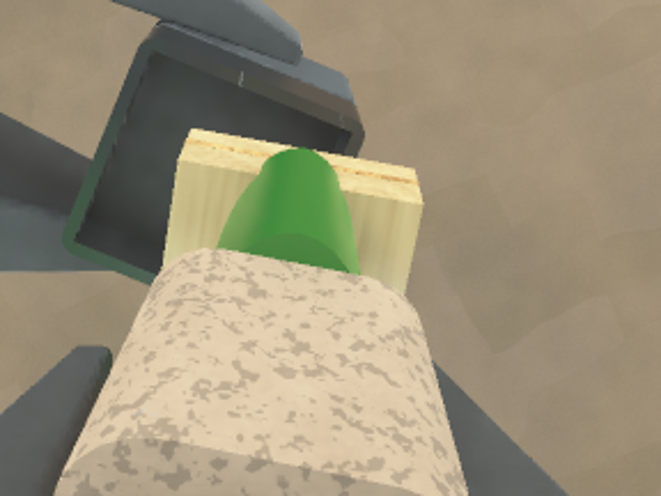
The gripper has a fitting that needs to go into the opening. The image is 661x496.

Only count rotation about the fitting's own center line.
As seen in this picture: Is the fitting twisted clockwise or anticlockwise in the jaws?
clockwise
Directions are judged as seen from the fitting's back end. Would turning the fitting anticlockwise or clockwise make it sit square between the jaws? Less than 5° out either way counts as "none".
anticlockwise
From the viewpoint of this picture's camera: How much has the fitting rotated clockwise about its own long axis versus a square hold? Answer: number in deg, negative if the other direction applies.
7.4
